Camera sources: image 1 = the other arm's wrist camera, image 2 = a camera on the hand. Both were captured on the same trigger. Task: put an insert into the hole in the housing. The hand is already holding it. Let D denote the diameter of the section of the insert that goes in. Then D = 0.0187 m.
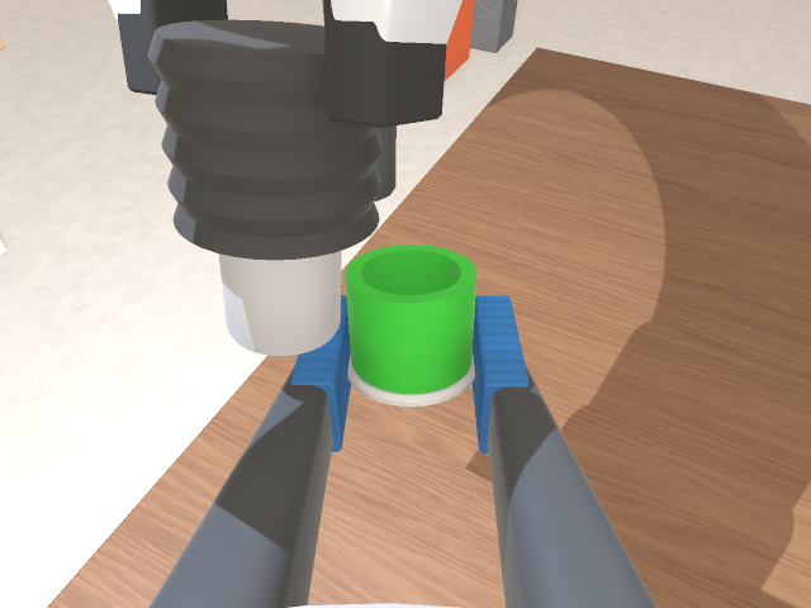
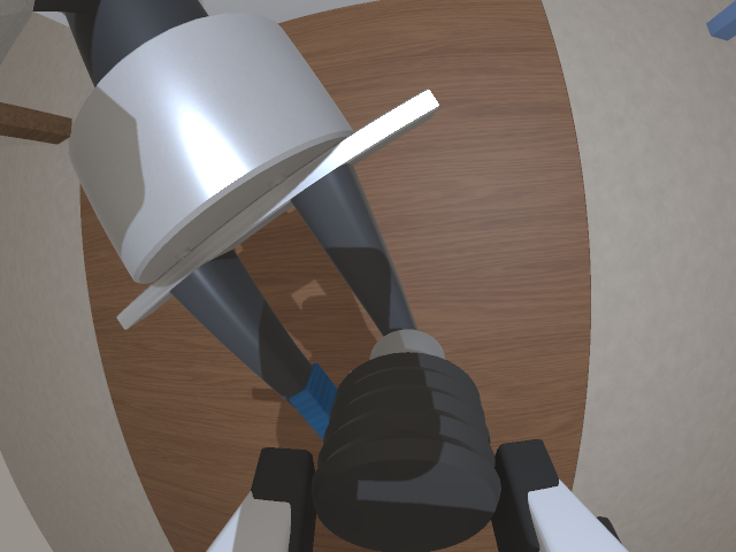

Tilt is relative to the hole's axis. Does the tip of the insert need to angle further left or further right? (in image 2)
Further left
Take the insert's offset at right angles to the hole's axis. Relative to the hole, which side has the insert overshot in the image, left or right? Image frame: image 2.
Right
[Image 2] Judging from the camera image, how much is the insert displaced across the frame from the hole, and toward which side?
8.5 mm toward the right
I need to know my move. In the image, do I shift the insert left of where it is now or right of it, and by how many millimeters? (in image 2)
Left of it, 8.5 mm
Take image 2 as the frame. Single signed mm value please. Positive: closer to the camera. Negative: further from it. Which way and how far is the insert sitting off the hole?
30.0
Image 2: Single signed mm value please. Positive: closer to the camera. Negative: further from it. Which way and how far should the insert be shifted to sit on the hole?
-30.0
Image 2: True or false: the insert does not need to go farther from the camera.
False
